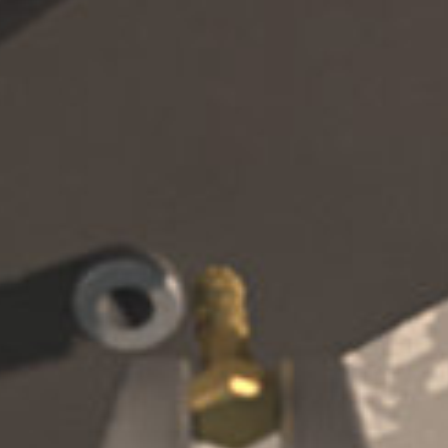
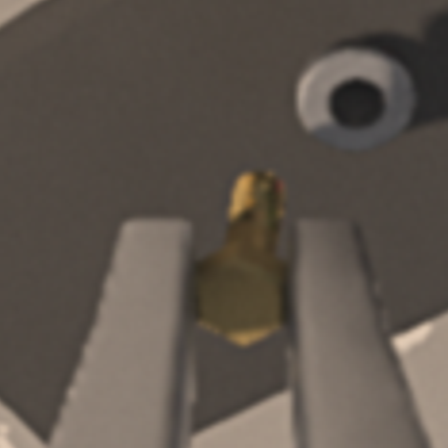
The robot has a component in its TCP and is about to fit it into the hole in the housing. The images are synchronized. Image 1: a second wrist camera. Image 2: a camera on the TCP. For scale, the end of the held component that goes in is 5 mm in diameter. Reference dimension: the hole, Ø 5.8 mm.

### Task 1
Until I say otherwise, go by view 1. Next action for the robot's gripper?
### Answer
Tilt the component's tail end 4° left and 3° closer to the camera, pivoting on its tip. Shift the component 8.8 mm left and 6.8 mm farther from the camera. Then slide it straight in.
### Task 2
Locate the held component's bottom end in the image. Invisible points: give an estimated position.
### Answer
[215, 287]
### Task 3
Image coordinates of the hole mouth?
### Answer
[127, 308]
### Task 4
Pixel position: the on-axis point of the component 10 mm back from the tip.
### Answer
[225, 352]
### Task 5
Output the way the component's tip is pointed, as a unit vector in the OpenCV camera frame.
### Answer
[-0.11, -0.63, 0.76]
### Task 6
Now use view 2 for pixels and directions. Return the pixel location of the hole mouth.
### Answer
[356, 103]
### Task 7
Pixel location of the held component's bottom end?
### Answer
[261, 191]
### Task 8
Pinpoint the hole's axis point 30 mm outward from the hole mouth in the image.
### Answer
[369, 289]
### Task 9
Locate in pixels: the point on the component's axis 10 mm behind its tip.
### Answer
[250, 246]
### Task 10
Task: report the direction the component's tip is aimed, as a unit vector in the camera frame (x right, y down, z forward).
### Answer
[0.11, -0.50, 0.86]
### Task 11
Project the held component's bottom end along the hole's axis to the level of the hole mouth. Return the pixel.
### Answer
[263, 159]
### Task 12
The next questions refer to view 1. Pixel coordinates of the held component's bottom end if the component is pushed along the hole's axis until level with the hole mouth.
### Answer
[213, 254]
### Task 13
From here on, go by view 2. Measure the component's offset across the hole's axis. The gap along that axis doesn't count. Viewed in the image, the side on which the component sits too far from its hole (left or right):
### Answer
Left
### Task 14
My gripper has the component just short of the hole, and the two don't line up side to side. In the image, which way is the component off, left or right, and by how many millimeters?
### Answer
Left, 9.3 mm
